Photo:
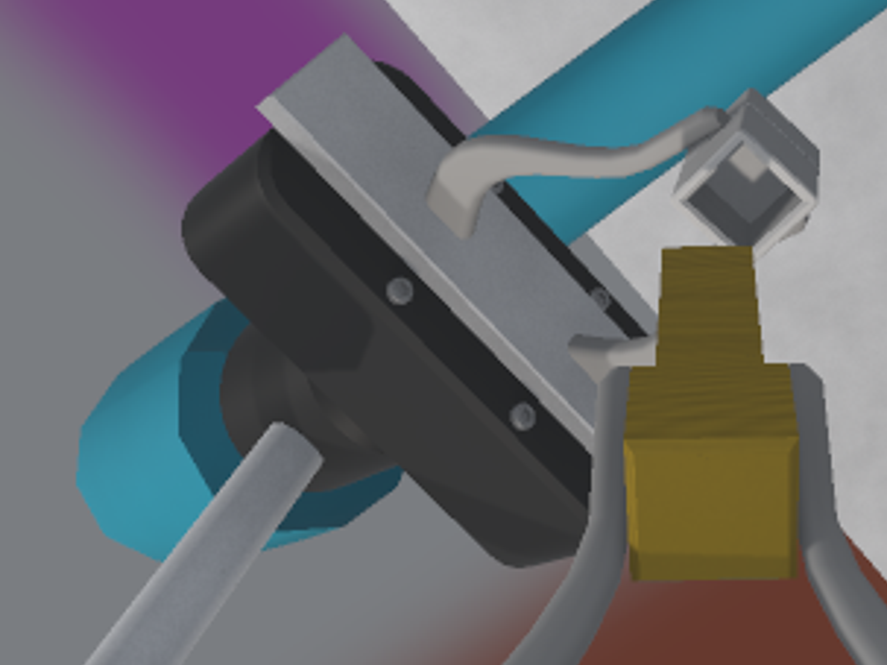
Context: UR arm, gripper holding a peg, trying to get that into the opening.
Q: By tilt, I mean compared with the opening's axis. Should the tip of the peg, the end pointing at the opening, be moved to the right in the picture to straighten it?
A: Yes
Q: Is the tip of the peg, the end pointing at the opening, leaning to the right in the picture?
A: No
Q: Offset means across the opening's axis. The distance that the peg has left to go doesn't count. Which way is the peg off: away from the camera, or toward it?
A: away
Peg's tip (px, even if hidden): [708, 283]
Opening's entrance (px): [743, 201]
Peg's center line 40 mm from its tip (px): [711, 472]
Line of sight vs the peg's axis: 28°
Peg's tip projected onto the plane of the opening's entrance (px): [721, 222]
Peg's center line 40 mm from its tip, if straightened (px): [670, 455]
